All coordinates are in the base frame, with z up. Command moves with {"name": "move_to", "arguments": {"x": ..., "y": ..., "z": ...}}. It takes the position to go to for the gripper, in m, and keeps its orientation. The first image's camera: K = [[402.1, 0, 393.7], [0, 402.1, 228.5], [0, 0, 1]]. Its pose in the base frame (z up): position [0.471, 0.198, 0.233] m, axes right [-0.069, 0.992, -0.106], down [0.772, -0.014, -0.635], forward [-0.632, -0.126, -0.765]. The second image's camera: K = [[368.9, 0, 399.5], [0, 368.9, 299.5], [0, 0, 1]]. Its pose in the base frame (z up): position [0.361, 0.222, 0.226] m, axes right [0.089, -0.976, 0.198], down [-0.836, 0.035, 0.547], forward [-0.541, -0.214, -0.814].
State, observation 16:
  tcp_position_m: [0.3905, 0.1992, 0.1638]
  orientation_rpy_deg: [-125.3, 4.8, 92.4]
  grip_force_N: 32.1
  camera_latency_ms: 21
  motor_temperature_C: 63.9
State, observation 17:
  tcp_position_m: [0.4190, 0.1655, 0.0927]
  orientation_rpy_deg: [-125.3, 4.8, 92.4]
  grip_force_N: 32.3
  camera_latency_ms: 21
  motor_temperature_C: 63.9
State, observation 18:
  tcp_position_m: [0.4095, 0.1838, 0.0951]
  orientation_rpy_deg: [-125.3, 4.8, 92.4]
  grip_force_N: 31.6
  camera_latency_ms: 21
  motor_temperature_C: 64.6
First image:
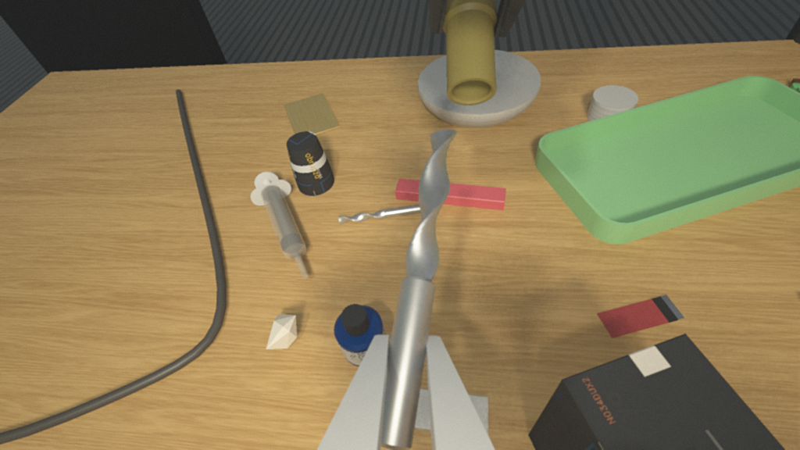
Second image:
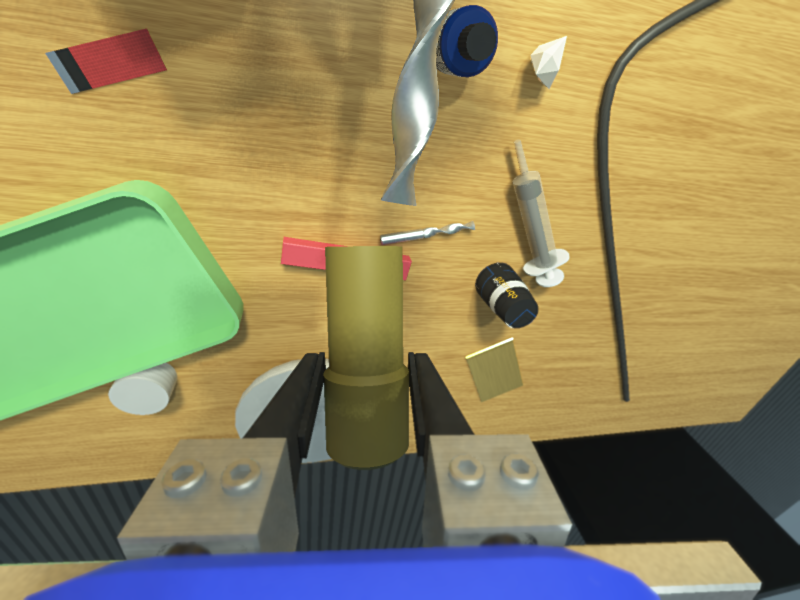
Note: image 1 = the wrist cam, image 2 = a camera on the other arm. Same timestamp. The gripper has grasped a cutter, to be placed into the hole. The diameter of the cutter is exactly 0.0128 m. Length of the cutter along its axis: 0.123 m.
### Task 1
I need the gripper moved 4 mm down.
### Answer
{"name": "move_to", "arguments": {"x": 0.4095, "y": 0.1838, "z": 0.0911}}
